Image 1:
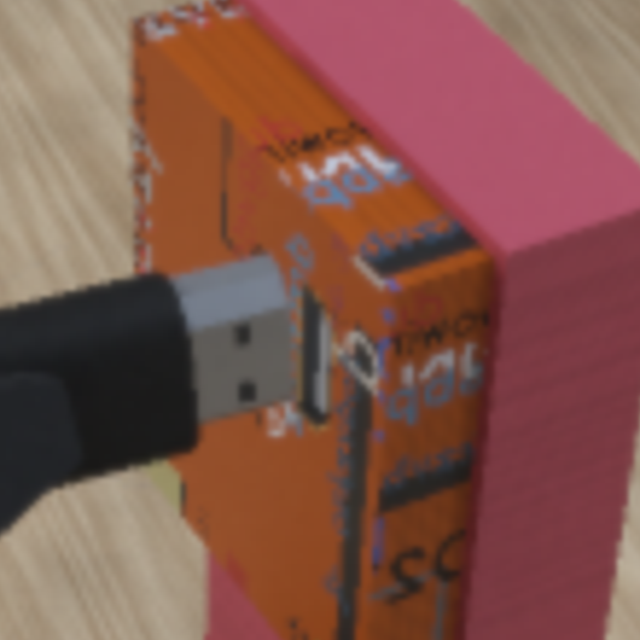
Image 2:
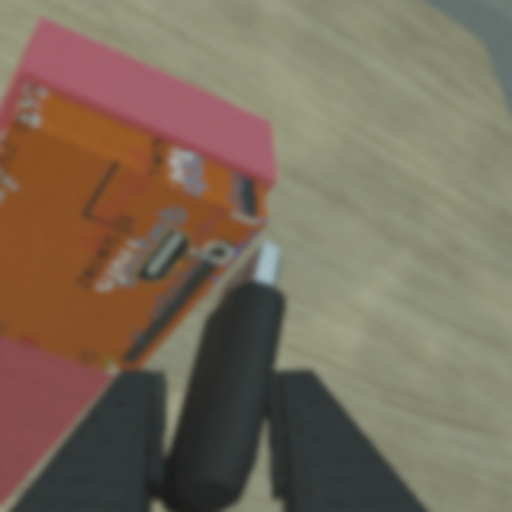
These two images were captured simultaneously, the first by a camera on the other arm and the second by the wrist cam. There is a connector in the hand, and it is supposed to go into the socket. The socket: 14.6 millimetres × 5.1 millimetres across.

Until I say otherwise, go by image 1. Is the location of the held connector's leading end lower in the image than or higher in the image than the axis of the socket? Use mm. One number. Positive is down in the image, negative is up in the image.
-3.2
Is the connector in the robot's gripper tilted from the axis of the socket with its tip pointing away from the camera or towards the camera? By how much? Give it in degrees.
11° towards
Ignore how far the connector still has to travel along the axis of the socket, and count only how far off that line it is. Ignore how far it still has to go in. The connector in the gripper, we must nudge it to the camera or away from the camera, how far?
Away from the camera, 16.7 mm.
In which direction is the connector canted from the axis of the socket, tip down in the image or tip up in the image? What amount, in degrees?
4° down
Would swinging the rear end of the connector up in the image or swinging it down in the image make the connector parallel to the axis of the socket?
Down
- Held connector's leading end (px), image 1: (285, 334)
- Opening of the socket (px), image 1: (315, 363)
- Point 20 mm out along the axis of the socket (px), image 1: (115, 431)
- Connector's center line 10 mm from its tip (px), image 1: (169, 364)
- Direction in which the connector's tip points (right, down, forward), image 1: [0.90, -0.26, 0.34]
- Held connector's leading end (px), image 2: (254, 270)
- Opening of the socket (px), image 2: (164, 258)
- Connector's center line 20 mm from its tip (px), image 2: (231, 367)
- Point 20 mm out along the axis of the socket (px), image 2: (159, 348)
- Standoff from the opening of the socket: 9.4 mm
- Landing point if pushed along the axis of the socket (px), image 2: (252, 229)
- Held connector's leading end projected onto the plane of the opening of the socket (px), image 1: (381, 302)
